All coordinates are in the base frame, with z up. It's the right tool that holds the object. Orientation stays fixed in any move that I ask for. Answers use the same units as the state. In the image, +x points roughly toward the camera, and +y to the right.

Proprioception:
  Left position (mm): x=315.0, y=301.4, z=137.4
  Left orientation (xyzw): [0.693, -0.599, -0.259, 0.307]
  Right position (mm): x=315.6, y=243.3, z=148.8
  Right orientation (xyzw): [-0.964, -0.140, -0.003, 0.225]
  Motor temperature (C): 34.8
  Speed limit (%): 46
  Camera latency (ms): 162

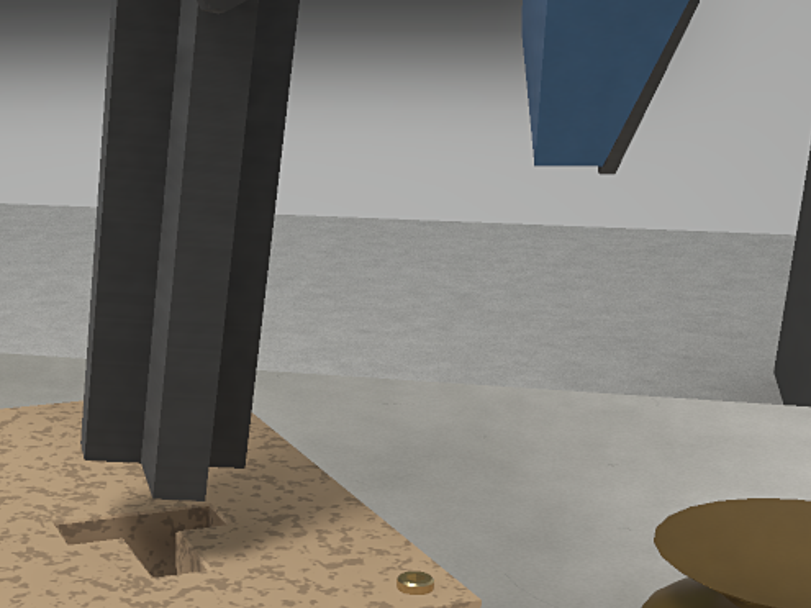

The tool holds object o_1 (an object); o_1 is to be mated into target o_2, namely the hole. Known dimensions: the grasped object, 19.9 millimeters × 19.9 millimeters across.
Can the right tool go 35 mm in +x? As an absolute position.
x=350.6, y=243.3, z=148.8

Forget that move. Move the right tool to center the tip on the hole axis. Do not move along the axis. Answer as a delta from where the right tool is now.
x=0.7, y=-1.5, z=0.0
